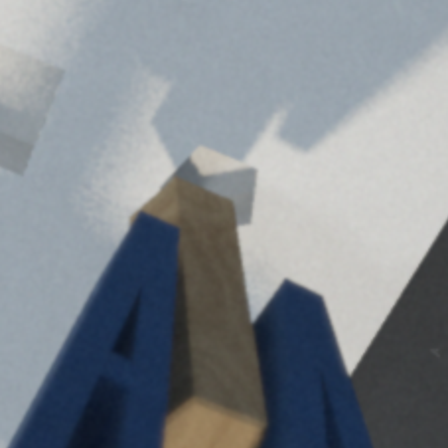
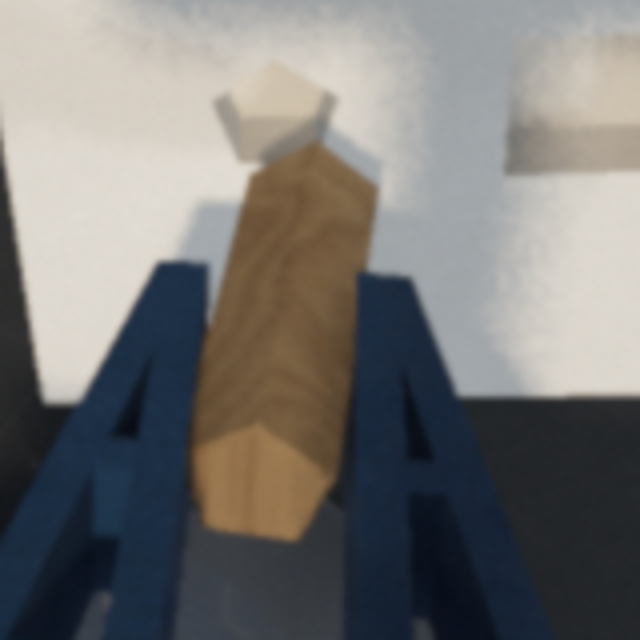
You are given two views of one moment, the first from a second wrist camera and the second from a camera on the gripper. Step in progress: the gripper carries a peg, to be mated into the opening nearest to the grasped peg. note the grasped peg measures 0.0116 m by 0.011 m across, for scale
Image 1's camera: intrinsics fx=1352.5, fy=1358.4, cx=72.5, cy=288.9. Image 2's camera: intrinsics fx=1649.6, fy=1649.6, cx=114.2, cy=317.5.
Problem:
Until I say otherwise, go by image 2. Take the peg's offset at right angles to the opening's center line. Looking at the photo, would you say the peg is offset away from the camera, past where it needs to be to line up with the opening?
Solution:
Yes

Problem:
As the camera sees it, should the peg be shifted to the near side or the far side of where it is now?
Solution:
the near side

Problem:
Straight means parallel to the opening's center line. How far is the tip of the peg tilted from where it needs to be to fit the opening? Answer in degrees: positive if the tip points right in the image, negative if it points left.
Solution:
+7°

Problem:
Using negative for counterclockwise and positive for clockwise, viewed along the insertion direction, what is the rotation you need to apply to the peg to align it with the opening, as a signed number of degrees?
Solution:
-5°

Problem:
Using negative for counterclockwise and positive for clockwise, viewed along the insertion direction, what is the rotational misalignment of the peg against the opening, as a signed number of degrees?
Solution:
+5°

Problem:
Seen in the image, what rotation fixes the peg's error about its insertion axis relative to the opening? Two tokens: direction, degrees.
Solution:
anticlockwise 5

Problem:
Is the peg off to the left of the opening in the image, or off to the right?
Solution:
It's off to the right.

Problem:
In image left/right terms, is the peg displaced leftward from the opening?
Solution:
No

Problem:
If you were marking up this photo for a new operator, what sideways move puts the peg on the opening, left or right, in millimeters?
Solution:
Left, 3.4 mm
